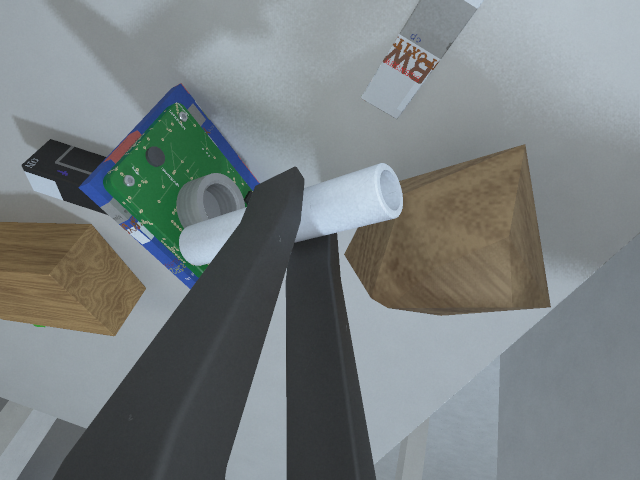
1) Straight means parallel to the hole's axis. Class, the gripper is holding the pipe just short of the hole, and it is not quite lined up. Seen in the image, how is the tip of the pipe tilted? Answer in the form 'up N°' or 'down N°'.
down 2°

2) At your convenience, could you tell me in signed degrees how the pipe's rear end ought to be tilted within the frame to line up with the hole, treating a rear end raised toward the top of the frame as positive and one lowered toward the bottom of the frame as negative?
-2°

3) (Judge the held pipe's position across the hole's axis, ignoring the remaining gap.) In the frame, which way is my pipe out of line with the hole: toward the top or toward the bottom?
bottom

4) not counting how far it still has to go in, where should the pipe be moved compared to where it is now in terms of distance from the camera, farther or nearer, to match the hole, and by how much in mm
farther, 18.5 mm
